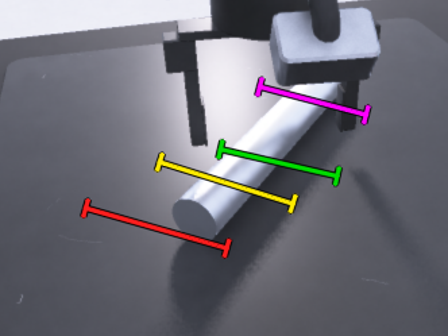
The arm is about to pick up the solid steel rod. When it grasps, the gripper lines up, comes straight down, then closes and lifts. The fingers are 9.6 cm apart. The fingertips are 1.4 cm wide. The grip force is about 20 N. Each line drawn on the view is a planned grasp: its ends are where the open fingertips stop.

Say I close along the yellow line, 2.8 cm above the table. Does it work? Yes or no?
No
